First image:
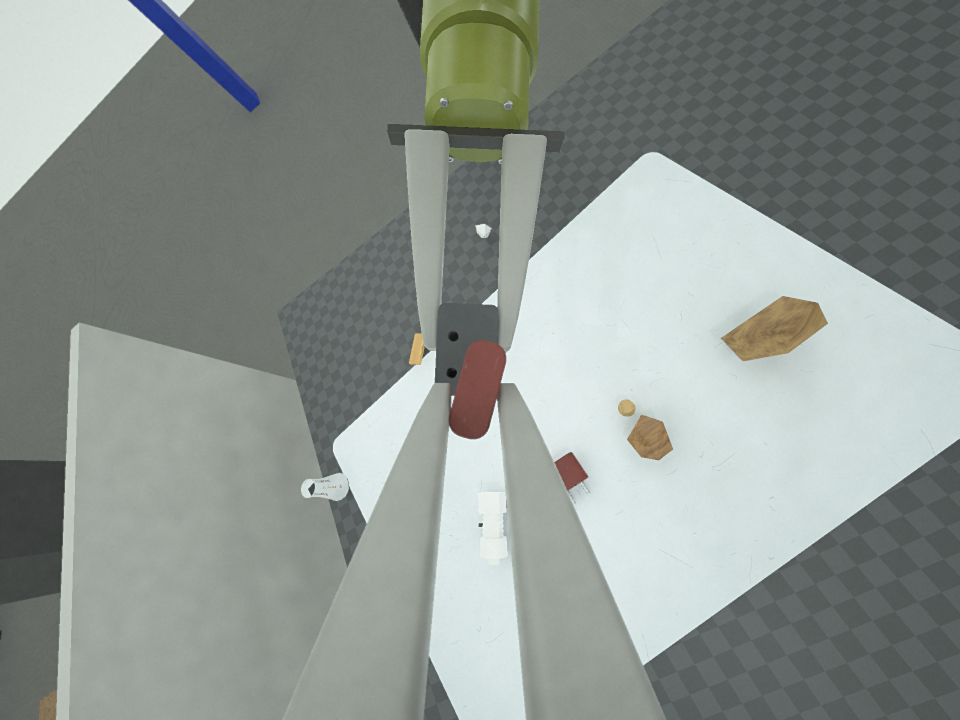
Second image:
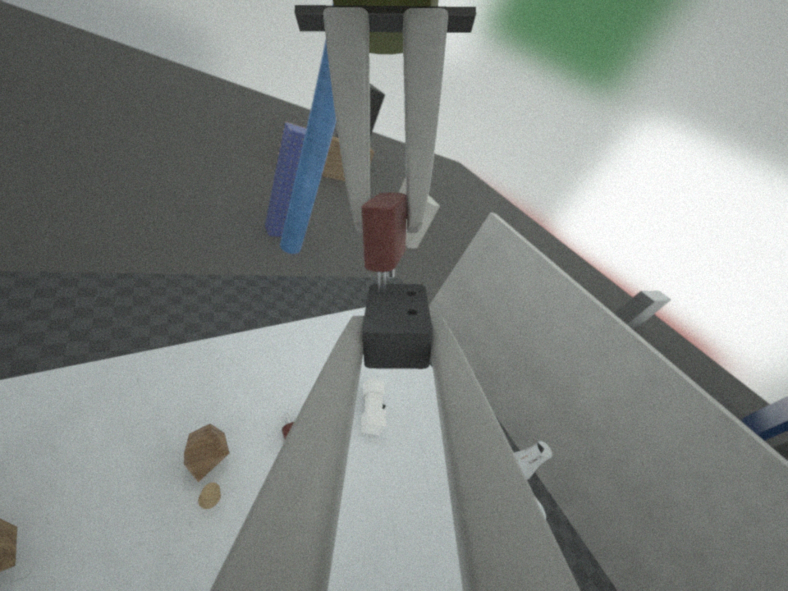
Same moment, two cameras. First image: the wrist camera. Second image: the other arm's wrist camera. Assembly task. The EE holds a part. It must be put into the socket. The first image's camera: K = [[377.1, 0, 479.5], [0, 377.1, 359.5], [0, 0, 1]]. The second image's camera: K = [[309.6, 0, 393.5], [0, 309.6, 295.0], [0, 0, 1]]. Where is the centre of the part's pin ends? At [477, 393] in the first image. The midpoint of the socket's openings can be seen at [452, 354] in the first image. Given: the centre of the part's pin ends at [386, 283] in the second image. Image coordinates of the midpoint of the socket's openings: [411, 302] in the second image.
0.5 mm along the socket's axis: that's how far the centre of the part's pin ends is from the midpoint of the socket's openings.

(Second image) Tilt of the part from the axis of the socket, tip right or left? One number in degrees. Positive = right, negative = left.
0.0

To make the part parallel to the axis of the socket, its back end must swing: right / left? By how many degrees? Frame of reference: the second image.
0.0°

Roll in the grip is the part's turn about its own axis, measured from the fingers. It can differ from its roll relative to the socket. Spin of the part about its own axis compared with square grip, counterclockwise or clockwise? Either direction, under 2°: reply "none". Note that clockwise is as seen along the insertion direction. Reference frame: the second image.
clockwise

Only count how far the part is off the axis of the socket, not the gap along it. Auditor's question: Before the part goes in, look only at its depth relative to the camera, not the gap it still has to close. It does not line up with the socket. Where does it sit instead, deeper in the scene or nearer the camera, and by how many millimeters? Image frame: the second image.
Deeper in the scene, 19.6 mm

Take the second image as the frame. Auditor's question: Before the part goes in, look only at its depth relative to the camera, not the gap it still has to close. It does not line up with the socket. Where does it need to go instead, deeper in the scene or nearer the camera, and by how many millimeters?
Nearer the camera, 19.6 mm

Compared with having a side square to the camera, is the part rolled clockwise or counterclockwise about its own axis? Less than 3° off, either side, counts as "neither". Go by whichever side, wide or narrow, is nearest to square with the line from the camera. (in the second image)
clockwise

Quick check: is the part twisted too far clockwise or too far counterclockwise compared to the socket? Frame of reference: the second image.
clockwise

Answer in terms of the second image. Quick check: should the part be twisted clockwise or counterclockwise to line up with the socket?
counterclockwise
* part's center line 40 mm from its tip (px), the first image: [477, 389]
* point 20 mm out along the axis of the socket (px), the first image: [450, 348]
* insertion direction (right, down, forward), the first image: [-0.01, 0.12, 0.99]
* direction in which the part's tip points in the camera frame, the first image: [-0.01, 0.12, 0.99]
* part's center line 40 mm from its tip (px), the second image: [385, 213]
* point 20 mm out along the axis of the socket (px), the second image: [412, 266]
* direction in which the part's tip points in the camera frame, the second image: [0.00, 0.88, 0.48]
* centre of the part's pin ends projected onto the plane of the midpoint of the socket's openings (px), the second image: [386, 284]
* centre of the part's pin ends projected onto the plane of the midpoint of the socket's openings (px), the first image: [477, 393]
